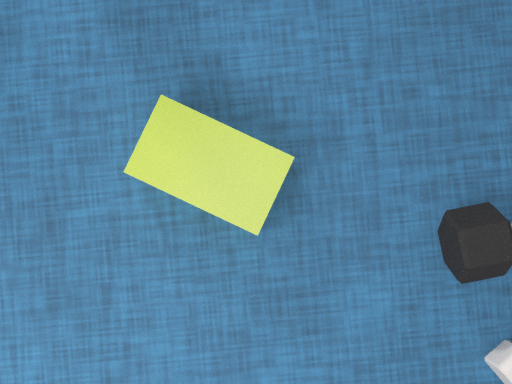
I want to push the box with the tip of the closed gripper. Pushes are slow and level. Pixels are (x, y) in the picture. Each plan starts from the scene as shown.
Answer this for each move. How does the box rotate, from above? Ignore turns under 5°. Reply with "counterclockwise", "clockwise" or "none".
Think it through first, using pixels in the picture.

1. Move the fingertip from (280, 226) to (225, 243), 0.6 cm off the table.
Center of mass: (211, 167)
Looking along the push, its line passes 5.9 cm left of the center of mass.
Pushing on the left turns it clockwise.
Answer: clockwise

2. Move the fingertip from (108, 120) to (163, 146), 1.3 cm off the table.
Center of mass: (211, 167)
Looking along the push, its line passes 0.1 cm right of the center of mass.
That leaves almost no lever to turn it.
Answer: none
